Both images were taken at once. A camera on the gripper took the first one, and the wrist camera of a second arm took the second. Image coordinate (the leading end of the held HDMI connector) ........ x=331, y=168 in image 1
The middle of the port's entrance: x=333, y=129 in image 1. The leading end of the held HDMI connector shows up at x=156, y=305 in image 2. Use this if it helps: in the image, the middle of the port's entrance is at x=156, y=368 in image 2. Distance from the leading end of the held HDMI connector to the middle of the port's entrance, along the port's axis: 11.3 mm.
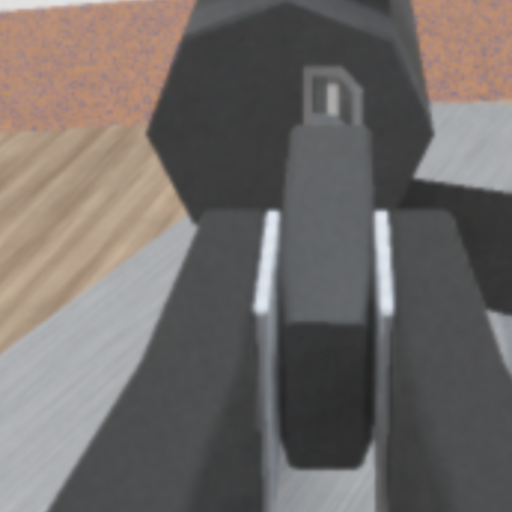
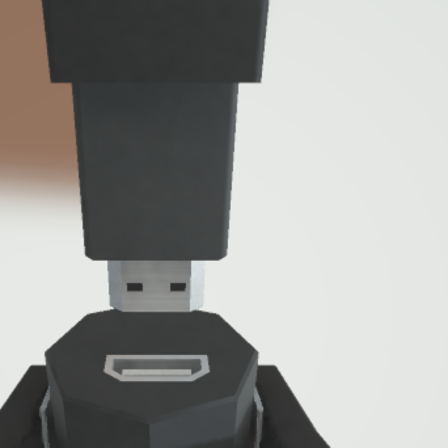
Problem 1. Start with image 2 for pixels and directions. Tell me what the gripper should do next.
It's lined up and straight, so push it straight in.
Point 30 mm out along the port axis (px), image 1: x=329, y=246
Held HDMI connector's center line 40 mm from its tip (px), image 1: x=326, y=370
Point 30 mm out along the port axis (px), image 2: x=155, y=181
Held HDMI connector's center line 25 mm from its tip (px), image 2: x=155, y=131
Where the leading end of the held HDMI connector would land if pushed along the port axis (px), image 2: x=156, y=368
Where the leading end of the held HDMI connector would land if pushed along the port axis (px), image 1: x=333, y=129
